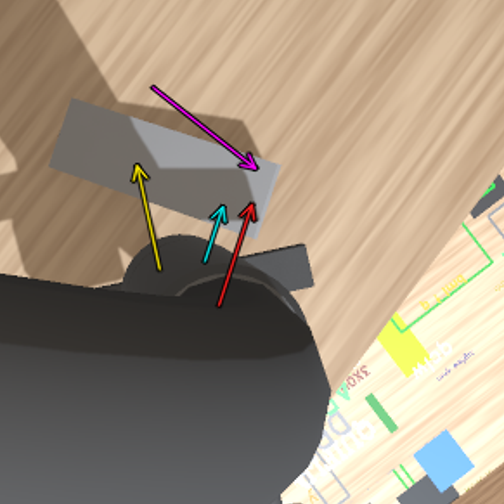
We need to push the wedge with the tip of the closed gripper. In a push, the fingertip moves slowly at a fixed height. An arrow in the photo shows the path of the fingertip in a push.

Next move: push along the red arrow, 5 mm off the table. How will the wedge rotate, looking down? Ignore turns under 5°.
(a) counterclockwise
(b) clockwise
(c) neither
a

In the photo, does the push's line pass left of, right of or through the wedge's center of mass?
Right of it

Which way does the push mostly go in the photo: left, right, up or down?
up

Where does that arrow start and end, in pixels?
From (218, 305) to (251, 204)
